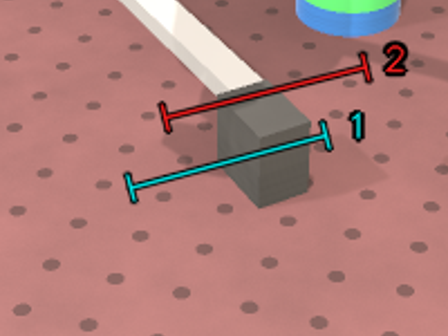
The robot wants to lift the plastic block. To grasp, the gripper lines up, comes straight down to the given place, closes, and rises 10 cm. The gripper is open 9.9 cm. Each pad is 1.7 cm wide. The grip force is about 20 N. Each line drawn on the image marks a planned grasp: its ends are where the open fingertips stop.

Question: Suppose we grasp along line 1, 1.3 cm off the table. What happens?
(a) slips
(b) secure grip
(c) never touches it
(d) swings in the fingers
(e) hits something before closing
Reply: b
